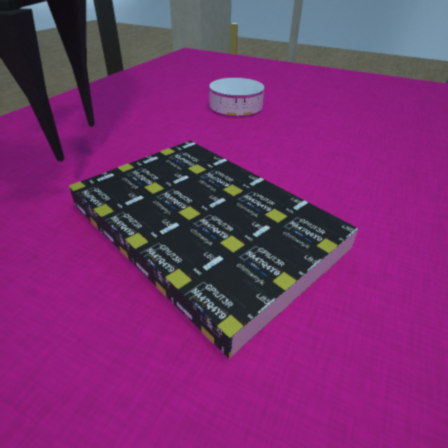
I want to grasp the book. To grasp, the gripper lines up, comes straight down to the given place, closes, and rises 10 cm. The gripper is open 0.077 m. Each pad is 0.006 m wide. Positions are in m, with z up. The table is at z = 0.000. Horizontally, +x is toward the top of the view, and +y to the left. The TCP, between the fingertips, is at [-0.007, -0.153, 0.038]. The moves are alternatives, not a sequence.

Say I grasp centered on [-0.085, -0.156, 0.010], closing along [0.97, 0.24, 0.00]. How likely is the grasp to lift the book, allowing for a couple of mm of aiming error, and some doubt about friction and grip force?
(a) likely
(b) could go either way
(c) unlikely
c

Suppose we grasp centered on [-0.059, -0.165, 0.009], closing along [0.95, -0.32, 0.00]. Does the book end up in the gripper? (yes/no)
no

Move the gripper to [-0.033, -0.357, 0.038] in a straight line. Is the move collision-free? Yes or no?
Yes

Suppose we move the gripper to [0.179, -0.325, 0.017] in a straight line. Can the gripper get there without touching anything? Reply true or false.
false

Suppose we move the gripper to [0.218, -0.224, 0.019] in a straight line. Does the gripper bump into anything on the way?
No.
